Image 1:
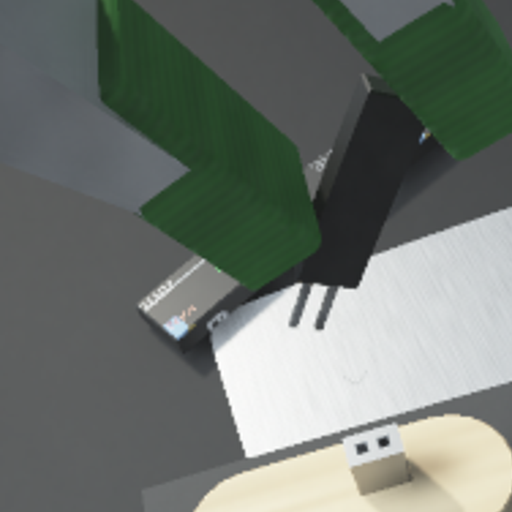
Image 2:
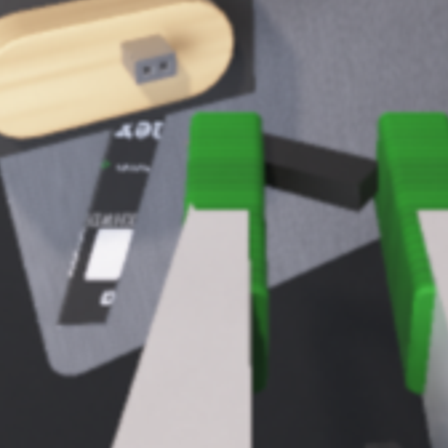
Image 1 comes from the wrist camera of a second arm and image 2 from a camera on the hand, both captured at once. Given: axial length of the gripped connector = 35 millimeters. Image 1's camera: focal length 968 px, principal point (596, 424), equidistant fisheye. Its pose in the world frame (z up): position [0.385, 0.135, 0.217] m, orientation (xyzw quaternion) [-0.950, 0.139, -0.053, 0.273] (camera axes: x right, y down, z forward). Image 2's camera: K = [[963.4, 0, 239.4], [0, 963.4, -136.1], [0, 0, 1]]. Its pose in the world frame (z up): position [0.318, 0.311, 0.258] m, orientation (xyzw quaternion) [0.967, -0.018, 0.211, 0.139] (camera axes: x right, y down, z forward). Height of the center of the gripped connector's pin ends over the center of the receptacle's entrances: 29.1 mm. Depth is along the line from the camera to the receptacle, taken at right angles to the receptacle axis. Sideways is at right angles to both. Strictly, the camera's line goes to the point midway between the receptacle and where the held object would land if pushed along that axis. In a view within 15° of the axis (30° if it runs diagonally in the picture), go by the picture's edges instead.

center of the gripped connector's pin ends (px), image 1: (305, 326)
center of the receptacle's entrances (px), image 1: (372, 444)
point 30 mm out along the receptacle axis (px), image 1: (334, 323)
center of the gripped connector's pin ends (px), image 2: (191, 139)
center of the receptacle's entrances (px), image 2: (156, 68)
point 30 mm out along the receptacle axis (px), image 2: (214, 144)
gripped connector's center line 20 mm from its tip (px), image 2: (287, 164)
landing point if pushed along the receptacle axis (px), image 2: (137, 65)
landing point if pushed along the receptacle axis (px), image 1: (347, 443)
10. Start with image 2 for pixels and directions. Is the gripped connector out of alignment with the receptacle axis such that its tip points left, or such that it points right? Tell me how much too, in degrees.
30° left
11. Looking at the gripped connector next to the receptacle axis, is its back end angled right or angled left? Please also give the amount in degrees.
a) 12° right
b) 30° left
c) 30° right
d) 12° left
c
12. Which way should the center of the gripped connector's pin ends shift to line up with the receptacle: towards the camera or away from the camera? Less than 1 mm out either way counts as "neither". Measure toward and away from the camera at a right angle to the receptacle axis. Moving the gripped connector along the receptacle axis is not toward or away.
away
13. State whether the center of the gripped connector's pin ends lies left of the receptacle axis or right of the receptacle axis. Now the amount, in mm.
2.6 mm left
